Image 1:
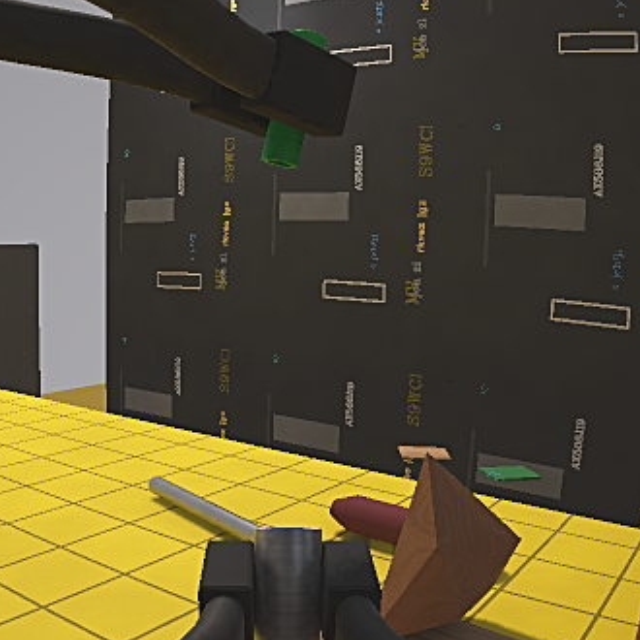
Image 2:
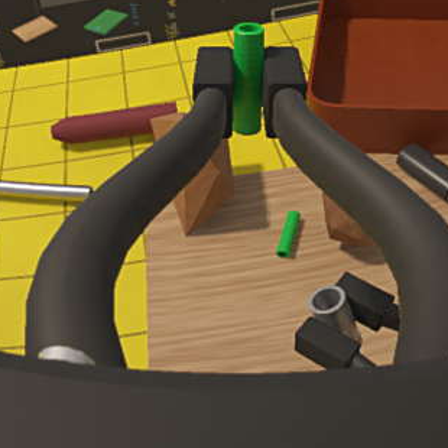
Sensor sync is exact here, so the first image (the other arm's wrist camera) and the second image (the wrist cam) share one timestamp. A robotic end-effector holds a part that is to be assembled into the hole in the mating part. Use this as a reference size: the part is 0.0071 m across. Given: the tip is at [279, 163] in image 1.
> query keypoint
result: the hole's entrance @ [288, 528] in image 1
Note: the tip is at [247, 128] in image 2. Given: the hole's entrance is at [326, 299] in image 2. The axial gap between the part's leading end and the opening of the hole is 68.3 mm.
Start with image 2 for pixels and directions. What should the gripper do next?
Swing the part's tail end 19.7° left and 5.3° away from the camera, pivoting on its tip. Shift the part 1.8 mm right. Then guide it straight in.
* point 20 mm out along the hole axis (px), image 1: [288, 414]
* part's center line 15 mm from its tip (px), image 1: [295, 90]
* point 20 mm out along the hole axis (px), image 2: [308, 257]
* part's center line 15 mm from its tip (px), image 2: [248, 74]
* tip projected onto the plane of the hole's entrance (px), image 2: [320, 301]
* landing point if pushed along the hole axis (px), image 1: [279, 528]
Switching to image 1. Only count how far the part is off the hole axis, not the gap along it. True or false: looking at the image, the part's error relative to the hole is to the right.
False
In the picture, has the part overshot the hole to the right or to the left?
It has overshot to the left.
